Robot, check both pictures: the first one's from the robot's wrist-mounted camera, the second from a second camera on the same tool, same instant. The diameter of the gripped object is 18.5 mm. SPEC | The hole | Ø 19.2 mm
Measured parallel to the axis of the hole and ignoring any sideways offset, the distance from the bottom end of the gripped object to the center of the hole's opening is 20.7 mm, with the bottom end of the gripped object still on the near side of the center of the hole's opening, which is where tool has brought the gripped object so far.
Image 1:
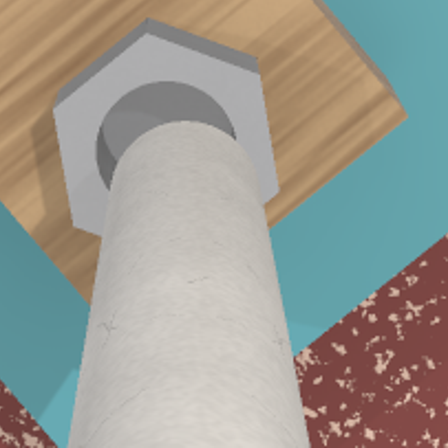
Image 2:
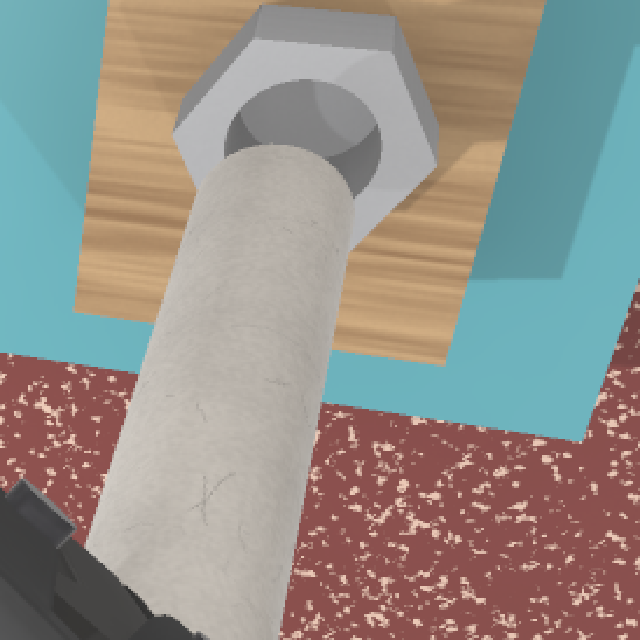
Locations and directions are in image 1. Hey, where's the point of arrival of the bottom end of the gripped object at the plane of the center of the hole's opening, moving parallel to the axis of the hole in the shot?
x=184, y=149
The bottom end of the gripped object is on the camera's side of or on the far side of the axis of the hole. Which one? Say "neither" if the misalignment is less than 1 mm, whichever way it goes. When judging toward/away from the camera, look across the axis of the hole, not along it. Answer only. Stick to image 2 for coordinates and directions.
Camera's side
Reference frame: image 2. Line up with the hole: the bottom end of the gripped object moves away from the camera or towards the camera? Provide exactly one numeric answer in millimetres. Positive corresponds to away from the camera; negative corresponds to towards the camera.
1.5
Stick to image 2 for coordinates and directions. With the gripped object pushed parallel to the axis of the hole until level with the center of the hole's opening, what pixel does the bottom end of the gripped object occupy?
x=287, y=137
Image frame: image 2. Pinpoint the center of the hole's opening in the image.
x=301, y=149
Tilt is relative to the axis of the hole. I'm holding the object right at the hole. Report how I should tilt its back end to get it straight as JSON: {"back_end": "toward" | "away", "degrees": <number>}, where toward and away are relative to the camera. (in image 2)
{"back_end": "toward", "degrees": 2}
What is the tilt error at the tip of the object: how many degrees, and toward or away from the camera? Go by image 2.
2° toward the camera
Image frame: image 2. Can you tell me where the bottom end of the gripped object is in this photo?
x=272, y=214
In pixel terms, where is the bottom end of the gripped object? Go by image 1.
x=185, y=195
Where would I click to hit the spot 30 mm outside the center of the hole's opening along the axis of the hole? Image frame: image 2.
x=280, y=266
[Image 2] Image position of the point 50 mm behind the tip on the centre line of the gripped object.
x=210, y=464
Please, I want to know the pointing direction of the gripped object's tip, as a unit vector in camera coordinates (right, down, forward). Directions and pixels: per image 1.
[-0.01, -0.01, 1.00]
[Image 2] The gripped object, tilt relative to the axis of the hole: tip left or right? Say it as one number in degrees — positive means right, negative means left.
1
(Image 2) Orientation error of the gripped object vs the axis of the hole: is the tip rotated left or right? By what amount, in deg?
Right, 1°
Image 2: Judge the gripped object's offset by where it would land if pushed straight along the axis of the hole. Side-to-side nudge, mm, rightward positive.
2.0 mm
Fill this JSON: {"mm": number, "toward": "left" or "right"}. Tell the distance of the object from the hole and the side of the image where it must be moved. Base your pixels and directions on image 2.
{"mm": 2.0, "toward": "right"}
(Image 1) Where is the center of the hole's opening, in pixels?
x=166, y=150
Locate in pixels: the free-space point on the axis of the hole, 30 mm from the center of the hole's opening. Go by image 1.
x=164, y=219
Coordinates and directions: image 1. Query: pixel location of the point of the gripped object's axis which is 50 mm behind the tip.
x=187, y=336
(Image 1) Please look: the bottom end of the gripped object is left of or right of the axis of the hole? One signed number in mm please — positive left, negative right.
-2.5
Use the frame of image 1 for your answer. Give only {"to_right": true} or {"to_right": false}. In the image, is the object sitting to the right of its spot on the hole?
{"to_right": true}
